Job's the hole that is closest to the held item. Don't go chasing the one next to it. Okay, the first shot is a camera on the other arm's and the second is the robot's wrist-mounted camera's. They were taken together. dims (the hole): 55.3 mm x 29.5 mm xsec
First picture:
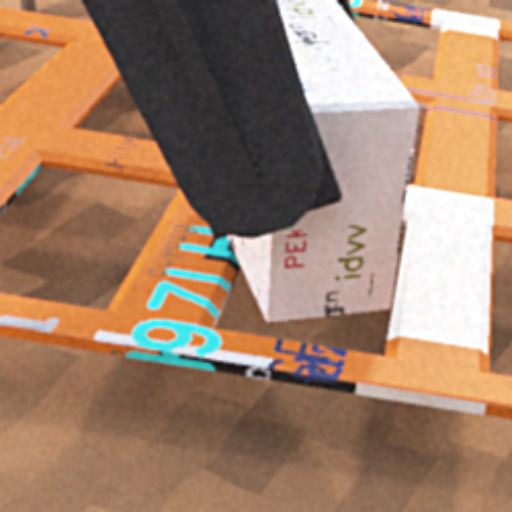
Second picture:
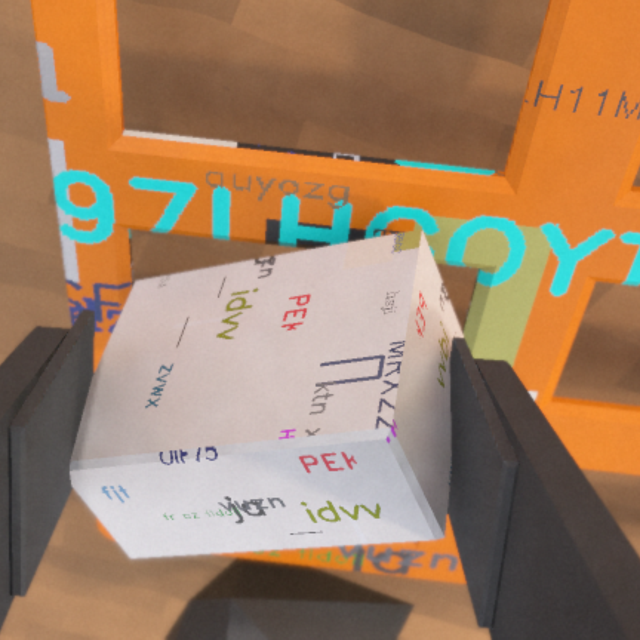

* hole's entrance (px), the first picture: (321, 262)
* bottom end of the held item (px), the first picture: (290, 244)
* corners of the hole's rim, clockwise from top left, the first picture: (268, 191), (409, 214), (385, 350), (212, 321)
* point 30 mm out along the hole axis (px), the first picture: (338, 103)
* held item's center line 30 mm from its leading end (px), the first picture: (300, 88)
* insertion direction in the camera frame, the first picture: [-0.13, 0.78, 0.62]
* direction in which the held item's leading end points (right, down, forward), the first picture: [-0.12, 0.72, 0.69]
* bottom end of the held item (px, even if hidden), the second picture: (298, 304)
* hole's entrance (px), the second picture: (296, 319)
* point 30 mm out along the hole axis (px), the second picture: (277, 468)
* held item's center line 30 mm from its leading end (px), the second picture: (258, 453)
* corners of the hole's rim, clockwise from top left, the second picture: (126, 234), (480, 274), (448, 395), (134, 359)
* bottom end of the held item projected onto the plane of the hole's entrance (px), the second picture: (299, 293)
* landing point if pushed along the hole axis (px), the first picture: (289, 257)

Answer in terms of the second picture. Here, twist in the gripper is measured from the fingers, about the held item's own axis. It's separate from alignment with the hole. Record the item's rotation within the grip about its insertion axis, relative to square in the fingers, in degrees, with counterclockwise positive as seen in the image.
+26°

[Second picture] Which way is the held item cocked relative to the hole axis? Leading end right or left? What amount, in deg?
right, 5 degrees

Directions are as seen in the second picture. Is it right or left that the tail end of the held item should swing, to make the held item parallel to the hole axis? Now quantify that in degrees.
right, 5 degrees

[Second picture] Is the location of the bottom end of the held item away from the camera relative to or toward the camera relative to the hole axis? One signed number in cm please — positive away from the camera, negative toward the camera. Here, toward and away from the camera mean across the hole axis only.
-0.6

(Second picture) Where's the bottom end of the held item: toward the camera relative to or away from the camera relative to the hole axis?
toward

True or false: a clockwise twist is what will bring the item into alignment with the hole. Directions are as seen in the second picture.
True

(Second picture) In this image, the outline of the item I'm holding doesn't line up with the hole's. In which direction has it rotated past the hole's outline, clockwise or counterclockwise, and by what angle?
Counterclockwise, 26°.

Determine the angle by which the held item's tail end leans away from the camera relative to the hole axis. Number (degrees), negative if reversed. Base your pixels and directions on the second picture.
0

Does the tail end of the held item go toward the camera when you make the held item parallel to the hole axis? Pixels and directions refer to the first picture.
no

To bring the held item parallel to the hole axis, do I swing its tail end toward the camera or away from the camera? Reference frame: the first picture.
away
